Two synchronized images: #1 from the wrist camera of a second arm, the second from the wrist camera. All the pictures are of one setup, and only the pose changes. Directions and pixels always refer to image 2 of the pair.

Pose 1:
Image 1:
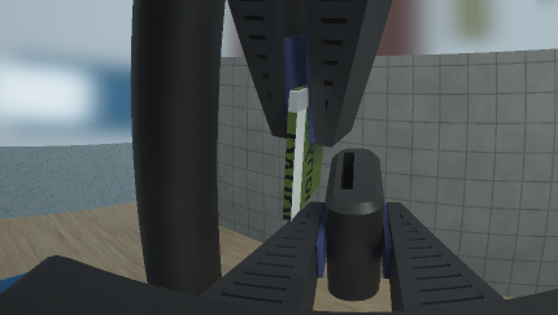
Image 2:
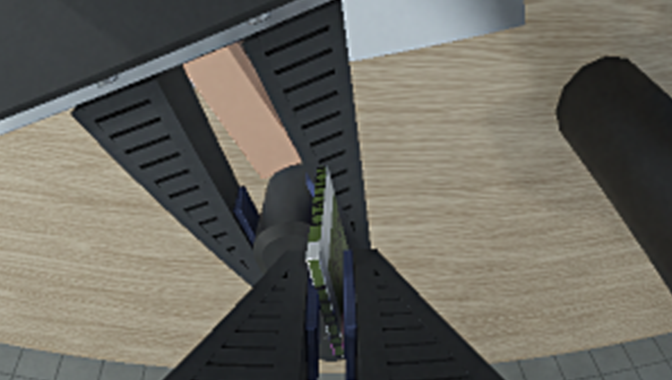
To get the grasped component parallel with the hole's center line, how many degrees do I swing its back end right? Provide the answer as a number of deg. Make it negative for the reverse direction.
2
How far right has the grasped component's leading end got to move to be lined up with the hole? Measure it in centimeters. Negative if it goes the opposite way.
-0.16
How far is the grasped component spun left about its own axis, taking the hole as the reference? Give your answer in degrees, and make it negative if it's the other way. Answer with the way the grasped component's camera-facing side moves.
-11
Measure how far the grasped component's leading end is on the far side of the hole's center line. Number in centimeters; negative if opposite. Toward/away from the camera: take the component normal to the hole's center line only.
-2.47
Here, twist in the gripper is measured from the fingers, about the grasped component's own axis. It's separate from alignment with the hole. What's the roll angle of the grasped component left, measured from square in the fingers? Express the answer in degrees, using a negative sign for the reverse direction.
11
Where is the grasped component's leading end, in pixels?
[334, 213]

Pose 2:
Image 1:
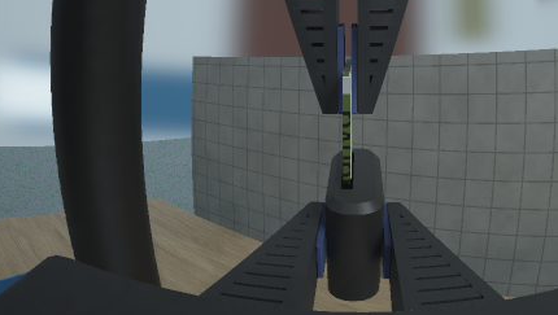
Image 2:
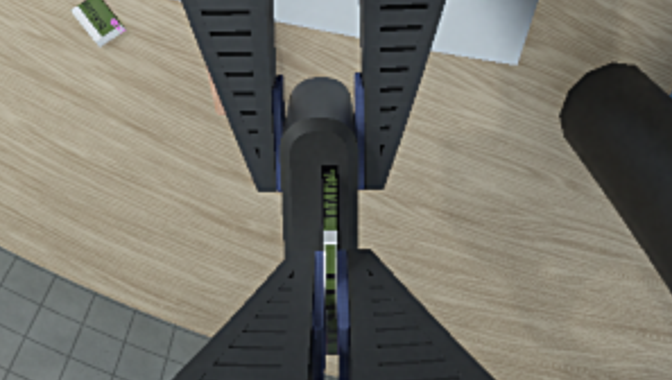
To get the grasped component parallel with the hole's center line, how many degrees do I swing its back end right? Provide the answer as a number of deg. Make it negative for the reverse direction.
0
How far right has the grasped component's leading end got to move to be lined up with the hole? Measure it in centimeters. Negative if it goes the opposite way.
0.00
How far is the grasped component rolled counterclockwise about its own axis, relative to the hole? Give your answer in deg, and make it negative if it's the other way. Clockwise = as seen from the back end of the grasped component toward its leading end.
0
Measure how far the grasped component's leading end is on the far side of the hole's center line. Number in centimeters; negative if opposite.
0.00
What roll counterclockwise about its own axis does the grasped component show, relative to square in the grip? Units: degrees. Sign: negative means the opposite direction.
0
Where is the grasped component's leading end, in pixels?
[331, 221]
